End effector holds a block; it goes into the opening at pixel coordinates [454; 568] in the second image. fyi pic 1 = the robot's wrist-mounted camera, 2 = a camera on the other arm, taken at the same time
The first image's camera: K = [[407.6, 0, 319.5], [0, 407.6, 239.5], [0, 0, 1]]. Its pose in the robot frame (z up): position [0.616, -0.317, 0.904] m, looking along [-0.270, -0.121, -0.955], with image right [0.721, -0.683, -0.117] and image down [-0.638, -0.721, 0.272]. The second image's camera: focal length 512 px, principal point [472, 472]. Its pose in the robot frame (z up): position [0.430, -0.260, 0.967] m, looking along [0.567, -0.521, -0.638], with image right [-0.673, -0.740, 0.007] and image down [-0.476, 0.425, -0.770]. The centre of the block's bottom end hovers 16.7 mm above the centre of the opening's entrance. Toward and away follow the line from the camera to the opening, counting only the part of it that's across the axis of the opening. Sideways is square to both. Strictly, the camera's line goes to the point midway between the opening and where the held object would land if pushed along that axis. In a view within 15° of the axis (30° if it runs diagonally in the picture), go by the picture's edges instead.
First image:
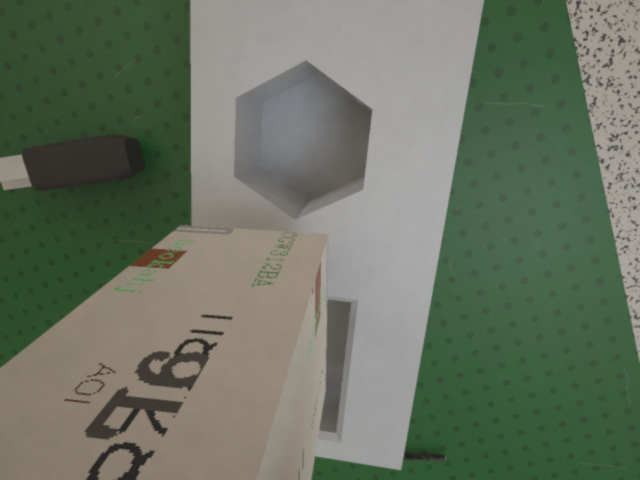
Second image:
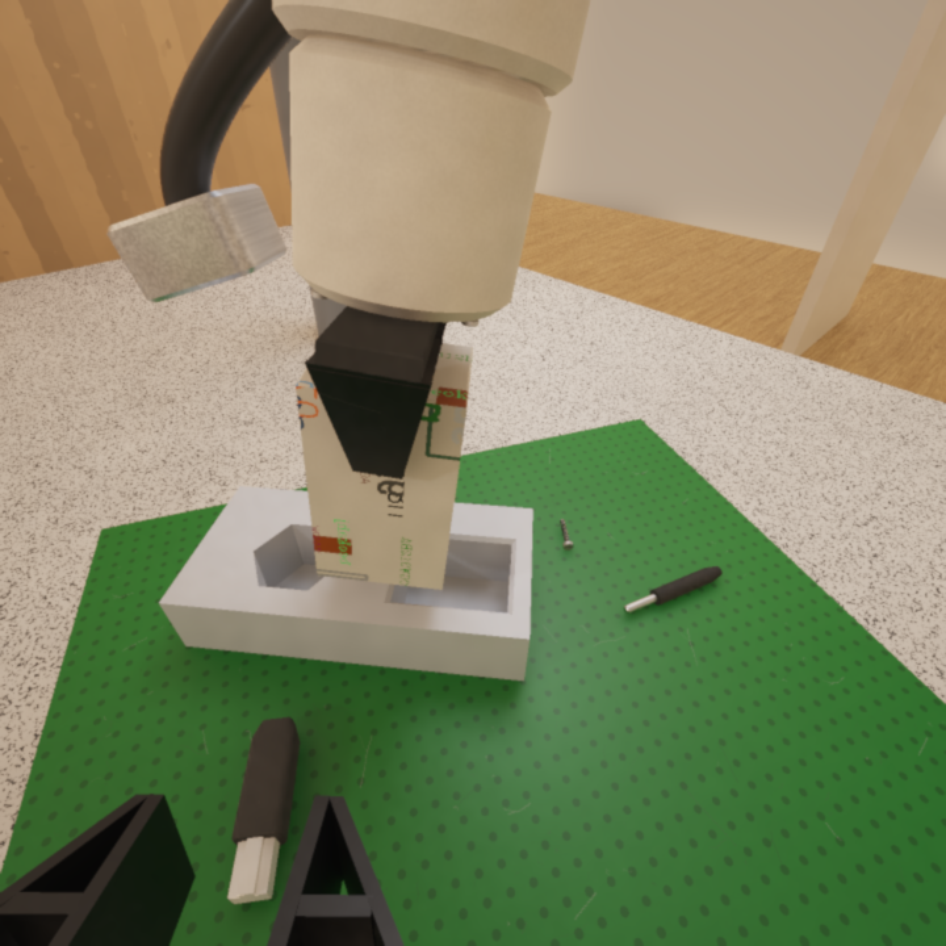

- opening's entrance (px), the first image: [284, 366]
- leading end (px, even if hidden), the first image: [258, 312]
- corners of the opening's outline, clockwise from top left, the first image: [229, 289], [351, 305], [335, 437], [226, 420]
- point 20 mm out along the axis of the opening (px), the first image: [270, 406]
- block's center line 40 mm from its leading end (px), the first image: [200, 430]
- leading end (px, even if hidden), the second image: [388, 547]
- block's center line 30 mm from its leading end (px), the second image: [389, 496]
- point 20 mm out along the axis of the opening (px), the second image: [453, 537]
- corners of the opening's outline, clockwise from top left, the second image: [408, 533], [512, 541], [507, 610], [389, 599]
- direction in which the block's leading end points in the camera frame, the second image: [-0.12, 0.76, 0.64]
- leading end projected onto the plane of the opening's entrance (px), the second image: [392, 573]
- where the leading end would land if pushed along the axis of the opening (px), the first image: [272, 288]
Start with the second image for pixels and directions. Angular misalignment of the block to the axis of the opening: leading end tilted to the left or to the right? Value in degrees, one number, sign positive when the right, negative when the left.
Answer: -6
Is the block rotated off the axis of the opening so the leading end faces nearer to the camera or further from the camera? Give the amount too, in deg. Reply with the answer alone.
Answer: further, 2°
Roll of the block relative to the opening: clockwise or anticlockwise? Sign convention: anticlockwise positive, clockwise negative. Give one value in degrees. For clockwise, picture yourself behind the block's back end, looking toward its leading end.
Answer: 3
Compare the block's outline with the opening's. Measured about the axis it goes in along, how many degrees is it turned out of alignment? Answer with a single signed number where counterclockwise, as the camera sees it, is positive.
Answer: +3 degrees
